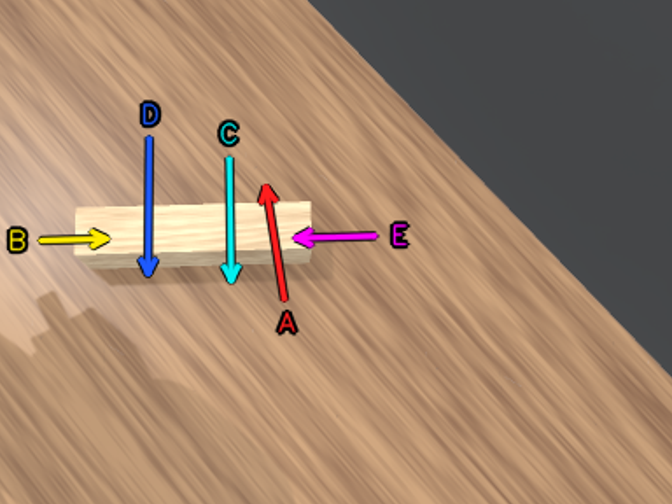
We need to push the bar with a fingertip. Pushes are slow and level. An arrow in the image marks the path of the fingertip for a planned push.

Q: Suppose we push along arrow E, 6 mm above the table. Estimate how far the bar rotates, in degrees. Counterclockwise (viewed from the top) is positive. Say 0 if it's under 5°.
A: 0

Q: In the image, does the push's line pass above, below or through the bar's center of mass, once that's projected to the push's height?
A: Through it

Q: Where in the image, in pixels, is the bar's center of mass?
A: (196, 236)

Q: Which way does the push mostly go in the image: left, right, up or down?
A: left

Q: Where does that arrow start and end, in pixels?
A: From (374, 236) to (296, 238)
